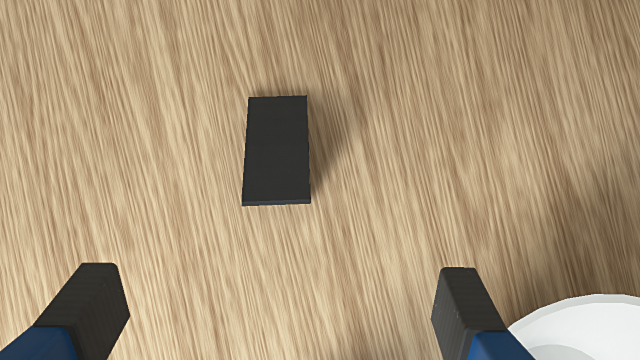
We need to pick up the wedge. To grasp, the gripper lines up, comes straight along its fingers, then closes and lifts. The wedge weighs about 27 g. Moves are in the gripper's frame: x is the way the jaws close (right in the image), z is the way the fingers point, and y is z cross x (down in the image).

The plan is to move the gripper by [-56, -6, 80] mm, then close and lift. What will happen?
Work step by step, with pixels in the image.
Open fingertips: [73, 160] and [277, 163]
Their height above the table: 18 mm
Way in: a finger hits the wedge at [275, 204].
Answer: A finger hits the wedge on the way in.
